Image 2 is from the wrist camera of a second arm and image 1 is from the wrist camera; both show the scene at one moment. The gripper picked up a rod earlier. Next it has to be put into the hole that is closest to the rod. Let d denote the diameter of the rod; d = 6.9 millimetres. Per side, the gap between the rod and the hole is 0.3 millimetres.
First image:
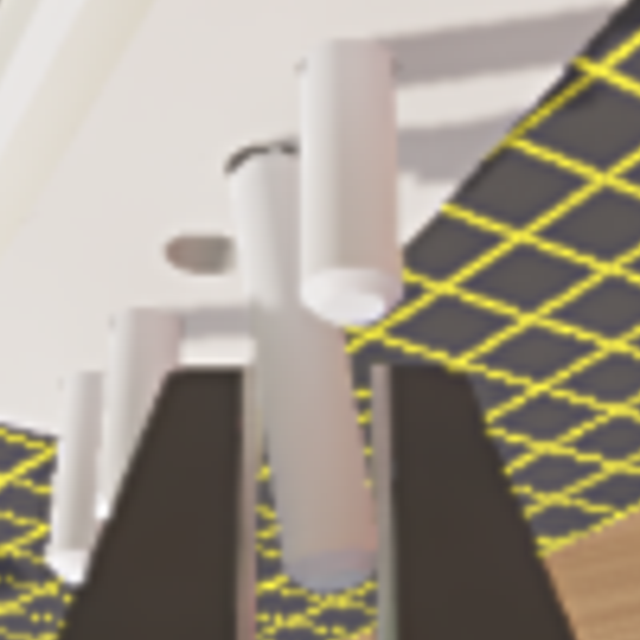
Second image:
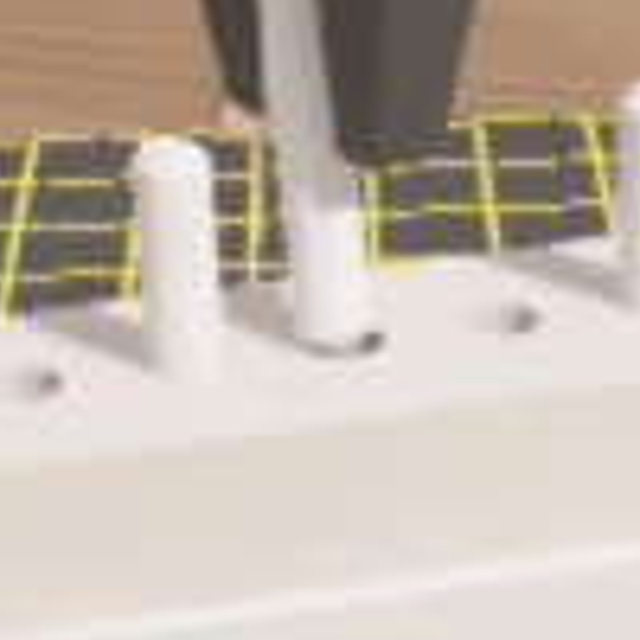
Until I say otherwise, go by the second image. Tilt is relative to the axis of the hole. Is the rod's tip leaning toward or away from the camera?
It's leaning toward the camera.
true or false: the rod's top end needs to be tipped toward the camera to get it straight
true
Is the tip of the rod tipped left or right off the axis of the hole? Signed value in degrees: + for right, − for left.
3
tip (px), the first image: (271, 166)
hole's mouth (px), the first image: (271, 169)
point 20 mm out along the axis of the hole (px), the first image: (266, 387)
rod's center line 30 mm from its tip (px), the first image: (325, 511)
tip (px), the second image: (335, 339)
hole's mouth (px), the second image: (345, 341)
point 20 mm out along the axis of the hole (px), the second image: (335, 135)
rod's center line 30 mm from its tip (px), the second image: (300, 13)
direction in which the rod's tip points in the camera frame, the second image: [0.09, 0.92, 0.38]
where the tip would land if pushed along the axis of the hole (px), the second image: (335, 344)
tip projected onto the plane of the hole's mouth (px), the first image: (271, 161)
